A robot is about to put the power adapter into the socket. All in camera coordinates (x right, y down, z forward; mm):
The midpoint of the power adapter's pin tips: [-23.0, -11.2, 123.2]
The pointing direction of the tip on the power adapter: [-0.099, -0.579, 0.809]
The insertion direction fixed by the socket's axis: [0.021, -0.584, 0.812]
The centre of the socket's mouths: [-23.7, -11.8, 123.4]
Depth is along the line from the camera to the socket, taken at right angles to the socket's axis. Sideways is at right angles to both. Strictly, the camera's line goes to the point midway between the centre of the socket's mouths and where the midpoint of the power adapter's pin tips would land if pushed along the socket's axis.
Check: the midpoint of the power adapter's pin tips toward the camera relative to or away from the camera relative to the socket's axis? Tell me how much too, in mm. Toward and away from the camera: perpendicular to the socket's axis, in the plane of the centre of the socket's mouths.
0.0 mm

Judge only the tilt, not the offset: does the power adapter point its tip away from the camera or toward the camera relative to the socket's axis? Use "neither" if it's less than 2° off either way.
Away

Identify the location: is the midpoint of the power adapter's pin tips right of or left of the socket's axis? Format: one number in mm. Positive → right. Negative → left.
0.8

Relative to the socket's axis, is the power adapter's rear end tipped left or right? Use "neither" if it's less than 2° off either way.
Right
